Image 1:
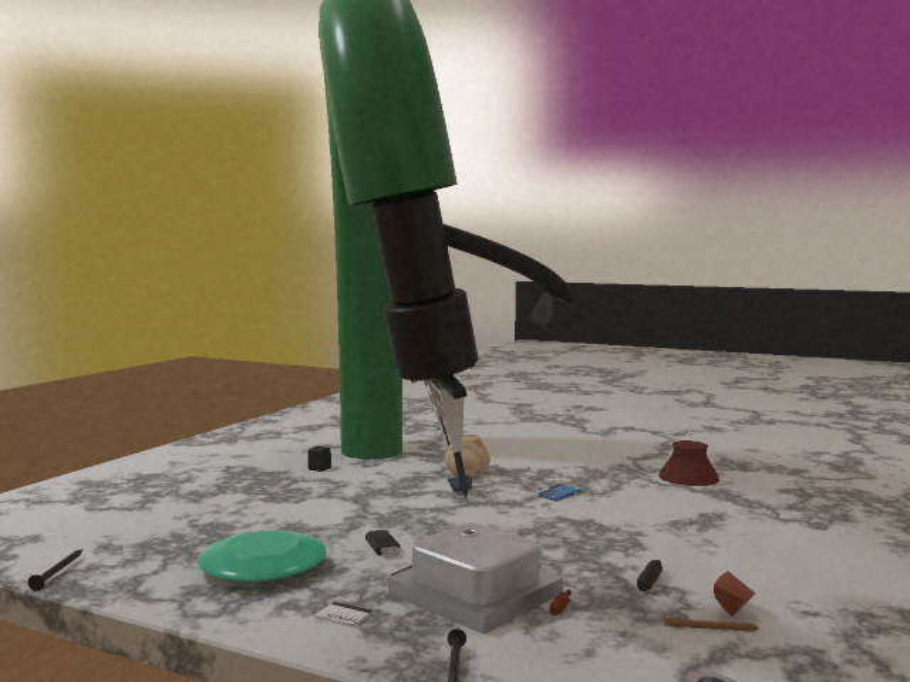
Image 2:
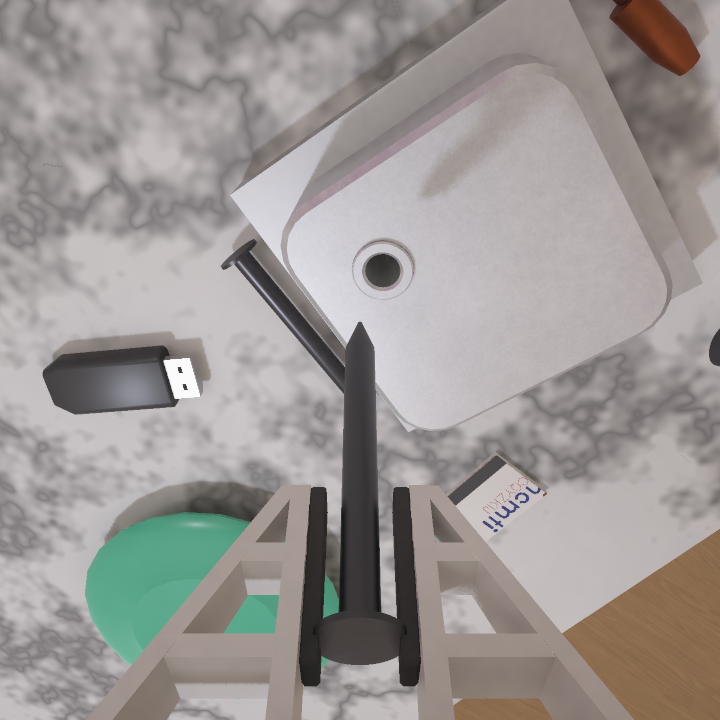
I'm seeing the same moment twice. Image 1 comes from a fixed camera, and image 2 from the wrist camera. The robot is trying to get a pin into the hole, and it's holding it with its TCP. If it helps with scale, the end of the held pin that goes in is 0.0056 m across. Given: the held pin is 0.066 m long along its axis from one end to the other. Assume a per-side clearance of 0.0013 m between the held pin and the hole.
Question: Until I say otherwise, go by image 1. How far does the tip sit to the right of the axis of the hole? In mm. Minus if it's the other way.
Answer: -2.4
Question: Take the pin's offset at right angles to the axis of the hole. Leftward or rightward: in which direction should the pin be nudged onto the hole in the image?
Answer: Rightward
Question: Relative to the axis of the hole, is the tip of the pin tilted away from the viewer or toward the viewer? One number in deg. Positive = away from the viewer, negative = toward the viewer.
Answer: 7
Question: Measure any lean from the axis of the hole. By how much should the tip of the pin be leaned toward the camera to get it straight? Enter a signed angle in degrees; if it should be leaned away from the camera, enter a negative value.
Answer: 7°
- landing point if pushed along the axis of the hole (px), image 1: [466, 530]
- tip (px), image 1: [466, 499]
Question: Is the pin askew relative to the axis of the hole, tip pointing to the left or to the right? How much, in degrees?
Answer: 11° right
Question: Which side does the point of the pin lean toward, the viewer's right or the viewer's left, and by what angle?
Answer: The viewer's right, 11°
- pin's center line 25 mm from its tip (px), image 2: [359, 411]
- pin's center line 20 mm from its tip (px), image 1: [461, 474]
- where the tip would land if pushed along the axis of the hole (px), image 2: [367, 278]
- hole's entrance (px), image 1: [469, 531]
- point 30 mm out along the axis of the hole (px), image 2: [376, 329]
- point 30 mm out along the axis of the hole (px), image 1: [469, 492]
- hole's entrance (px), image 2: [382, 272]
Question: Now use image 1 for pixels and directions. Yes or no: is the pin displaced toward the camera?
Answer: No
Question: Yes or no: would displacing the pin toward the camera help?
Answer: Yes
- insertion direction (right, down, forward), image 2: [0.07, -0.48, 0.88]
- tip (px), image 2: [359, 323]
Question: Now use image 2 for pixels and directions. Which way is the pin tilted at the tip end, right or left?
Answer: Left
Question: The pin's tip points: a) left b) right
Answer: a
